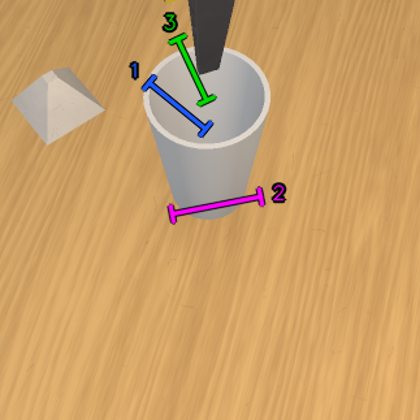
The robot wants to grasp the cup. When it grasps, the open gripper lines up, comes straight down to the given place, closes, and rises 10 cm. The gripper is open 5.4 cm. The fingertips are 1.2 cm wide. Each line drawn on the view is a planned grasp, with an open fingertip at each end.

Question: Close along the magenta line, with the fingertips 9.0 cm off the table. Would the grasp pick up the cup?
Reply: No.
